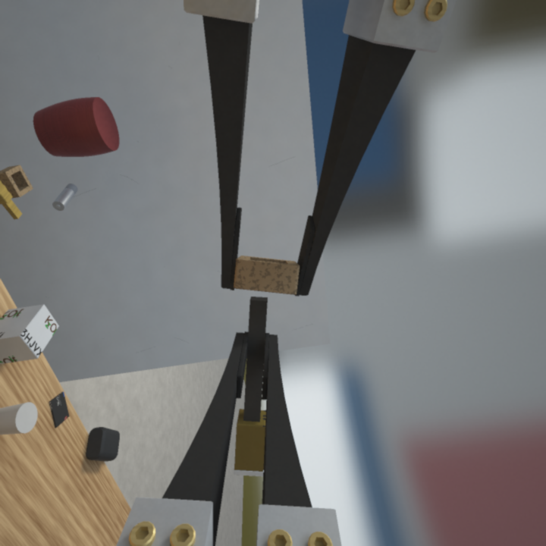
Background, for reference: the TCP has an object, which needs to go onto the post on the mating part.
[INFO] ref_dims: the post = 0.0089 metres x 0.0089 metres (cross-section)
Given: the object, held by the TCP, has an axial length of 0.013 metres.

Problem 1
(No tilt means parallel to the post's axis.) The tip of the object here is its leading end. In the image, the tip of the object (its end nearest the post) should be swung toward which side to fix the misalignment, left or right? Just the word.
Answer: right
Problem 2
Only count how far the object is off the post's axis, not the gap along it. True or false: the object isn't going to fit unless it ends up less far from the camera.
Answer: False
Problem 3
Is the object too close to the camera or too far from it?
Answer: Too close
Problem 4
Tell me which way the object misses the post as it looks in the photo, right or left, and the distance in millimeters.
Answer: Right, 2.7 millimeters
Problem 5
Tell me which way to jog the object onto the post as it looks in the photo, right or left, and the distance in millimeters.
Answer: Left, 2.7 millimeters
